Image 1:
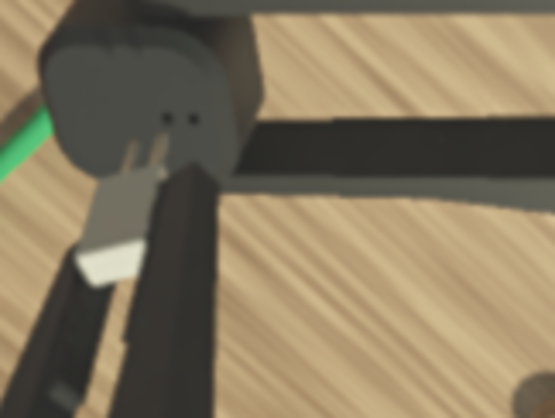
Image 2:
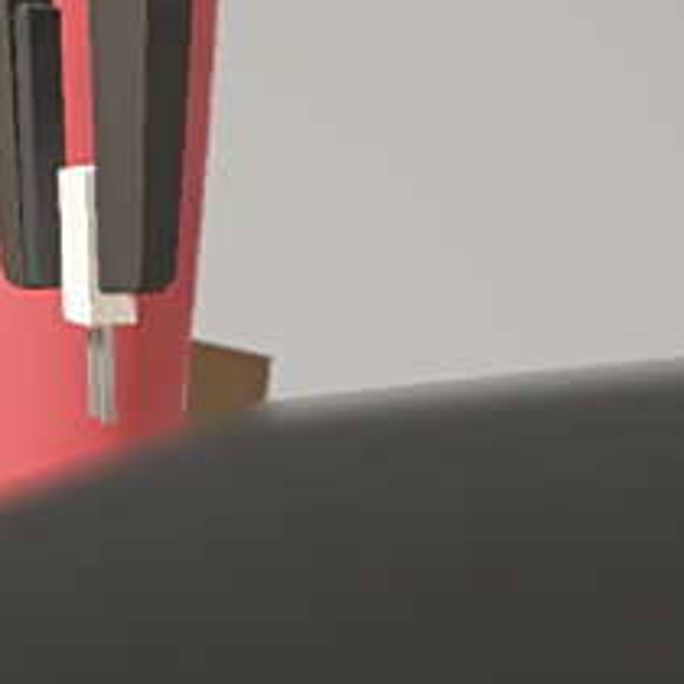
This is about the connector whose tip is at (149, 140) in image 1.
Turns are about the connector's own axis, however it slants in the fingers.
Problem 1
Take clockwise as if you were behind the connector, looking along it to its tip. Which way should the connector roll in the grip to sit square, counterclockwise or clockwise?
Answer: counterclockwise
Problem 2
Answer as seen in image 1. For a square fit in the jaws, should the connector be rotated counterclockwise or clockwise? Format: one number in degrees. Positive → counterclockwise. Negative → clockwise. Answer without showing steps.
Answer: 21
